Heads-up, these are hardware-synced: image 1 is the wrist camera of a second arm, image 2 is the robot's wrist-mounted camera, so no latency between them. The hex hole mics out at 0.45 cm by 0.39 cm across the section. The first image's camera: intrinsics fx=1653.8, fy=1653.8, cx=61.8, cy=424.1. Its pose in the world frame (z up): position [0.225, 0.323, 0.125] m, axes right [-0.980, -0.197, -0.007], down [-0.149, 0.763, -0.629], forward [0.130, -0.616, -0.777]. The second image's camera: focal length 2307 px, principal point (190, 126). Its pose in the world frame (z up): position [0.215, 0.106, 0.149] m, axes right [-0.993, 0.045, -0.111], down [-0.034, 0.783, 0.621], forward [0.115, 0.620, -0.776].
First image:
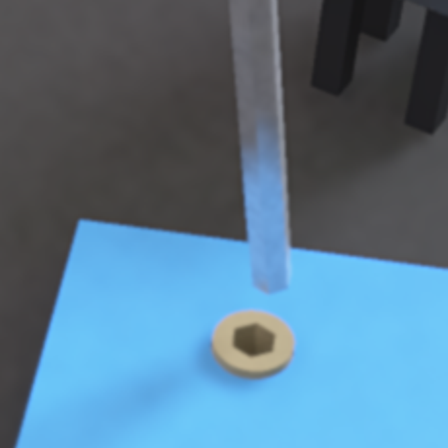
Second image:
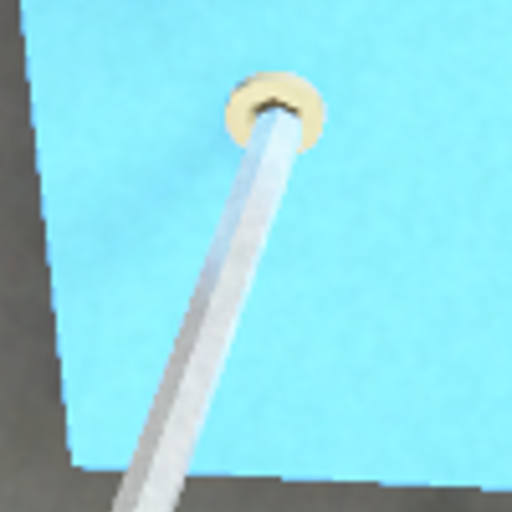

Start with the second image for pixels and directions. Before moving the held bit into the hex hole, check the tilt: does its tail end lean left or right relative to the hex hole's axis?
left
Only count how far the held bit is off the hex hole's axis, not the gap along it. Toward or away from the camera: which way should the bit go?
Away from the camera
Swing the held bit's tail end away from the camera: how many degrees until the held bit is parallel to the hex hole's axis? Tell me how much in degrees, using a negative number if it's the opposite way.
-1
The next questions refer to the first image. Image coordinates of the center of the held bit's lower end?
(271, 282)
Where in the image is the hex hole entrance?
(253, 340)
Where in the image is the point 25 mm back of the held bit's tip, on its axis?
(257, 65)
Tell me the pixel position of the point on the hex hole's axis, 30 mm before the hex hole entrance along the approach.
(284, 89)
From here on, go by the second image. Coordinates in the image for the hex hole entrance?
(274, 119)
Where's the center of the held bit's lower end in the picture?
(280, 126)
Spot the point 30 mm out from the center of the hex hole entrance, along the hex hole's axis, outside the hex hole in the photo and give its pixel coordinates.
(237, 393)
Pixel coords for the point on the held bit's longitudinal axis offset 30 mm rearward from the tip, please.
(180, 405)
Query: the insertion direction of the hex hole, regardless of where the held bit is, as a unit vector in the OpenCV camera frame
[0.11, -0.62, 0.78]
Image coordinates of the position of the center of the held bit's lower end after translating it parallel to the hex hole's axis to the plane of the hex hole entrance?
(285, 87)
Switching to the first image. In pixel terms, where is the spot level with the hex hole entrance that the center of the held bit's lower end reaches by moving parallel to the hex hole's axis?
(267, 317)
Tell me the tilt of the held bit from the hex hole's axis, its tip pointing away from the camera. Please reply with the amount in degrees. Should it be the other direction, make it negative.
0
